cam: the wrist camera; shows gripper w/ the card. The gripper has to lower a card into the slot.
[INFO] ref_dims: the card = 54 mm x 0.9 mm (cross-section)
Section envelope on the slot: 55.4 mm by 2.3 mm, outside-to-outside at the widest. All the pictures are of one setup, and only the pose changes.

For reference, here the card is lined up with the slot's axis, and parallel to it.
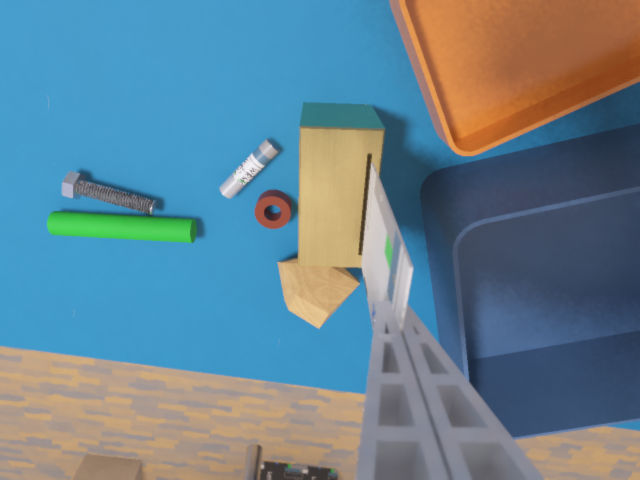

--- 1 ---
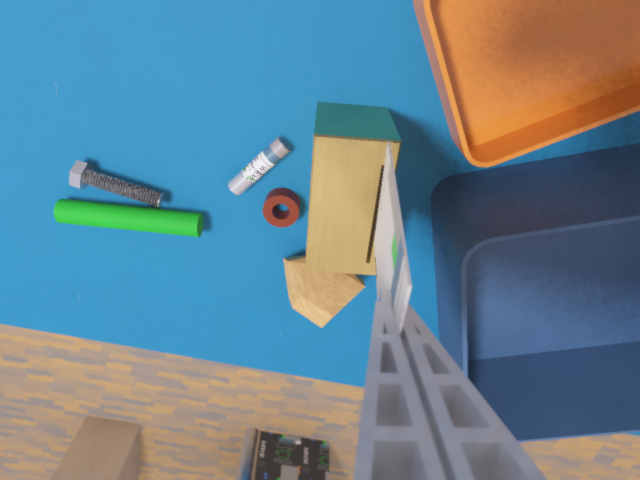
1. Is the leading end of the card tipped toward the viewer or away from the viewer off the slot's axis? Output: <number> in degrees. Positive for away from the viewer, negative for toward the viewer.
-4.9
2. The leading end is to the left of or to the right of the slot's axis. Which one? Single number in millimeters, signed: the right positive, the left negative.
+4.8
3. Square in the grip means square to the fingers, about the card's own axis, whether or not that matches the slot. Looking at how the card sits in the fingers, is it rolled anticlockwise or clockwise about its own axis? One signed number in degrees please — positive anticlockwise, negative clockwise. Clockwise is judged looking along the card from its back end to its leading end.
+0.6
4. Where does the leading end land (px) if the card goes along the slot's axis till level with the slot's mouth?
(379, 190)
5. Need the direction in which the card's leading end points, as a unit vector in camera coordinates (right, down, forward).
[0.07, -0.62, 0.78]
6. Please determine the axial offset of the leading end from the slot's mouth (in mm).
6.2 mm

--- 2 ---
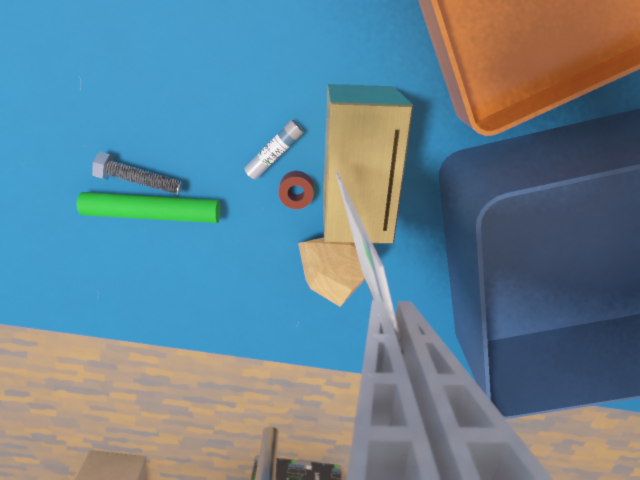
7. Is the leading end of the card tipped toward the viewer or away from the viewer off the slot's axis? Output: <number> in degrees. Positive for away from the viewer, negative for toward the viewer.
+1.0
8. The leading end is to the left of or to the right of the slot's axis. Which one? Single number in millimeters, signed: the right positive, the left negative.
-24.6
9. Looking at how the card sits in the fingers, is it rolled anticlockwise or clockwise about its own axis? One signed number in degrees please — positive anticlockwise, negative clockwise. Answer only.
+17.5
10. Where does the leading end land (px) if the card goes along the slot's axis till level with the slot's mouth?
(347, 204)
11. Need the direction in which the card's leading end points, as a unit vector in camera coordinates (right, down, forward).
[-0.10, -0.44, 0.89]
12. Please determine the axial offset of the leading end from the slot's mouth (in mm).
23.4 mm

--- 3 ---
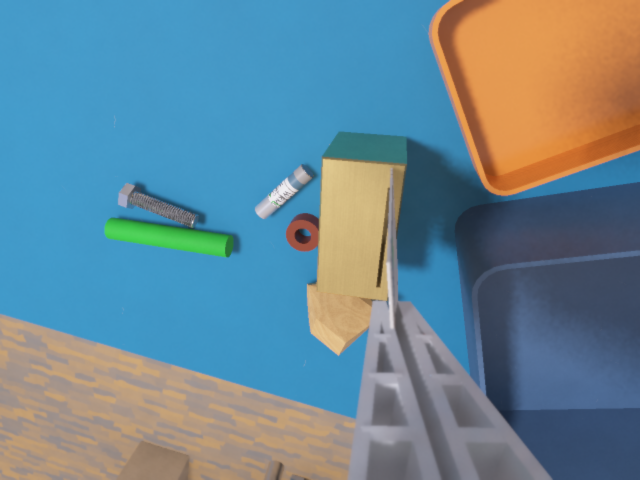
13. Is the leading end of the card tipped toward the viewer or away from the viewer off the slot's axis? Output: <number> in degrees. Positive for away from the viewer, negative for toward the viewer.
-0.4
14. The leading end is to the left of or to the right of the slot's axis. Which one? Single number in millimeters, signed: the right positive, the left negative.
+4.4
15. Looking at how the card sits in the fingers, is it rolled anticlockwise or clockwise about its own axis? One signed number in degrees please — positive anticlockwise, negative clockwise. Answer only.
+9.2
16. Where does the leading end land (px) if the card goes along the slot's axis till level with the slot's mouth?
(394, 221)
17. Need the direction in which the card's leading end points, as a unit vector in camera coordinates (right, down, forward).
[0.17, -0.45, 0.88]
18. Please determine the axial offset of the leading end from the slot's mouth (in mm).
1.7 mm
